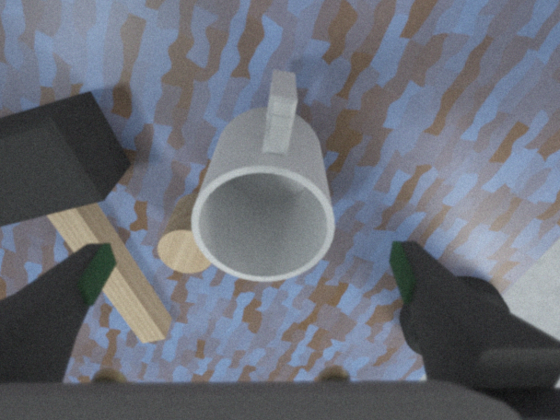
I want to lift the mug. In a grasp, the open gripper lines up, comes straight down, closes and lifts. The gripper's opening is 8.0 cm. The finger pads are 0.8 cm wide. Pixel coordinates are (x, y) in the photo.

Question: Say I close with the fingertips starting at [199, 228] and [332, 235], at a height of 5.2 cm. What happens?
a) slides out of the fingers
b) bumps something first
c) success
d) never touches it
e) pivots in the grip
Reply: c
